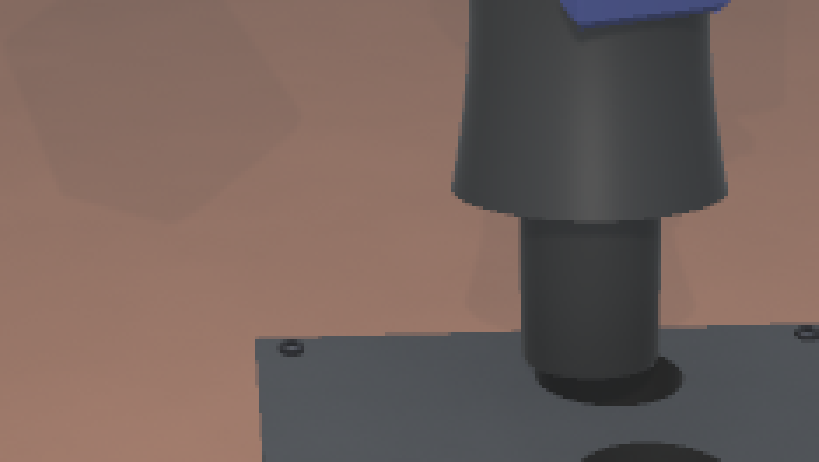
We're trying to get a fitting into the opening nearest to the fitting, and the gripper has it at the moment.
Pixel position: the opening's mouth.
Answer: [609, 374]

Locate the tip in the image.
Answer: [590, 358]

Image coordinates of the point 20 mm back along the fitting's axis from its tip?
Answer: [590, 227]

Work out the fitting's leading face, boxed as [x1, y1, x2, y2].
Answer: [525, 339, 655, 379]

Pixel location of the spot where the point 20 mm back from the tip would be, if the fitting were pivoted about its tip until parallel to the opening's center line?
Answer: [595, 231]

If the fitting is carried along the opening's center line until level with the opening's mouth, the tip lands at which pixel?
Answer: [590, 377]

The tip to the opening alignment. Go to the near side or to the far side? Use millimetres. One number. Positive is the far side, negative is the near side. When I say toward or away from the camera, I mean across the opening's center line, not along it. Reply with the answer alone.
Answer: 1.4

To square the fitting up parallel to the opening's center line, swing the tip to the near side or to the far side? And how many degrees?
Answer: 5° to the far side

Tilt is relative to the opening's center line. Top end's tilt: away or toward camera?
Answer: away

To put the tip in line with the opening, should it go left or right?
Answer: Right

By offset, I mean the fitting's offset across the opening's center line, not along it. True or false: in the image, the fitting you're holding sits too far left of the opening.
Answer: True

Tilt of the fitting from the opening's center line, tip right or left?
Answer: Right

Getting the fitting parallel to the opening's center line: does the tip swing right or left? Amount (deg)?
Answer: 2° left
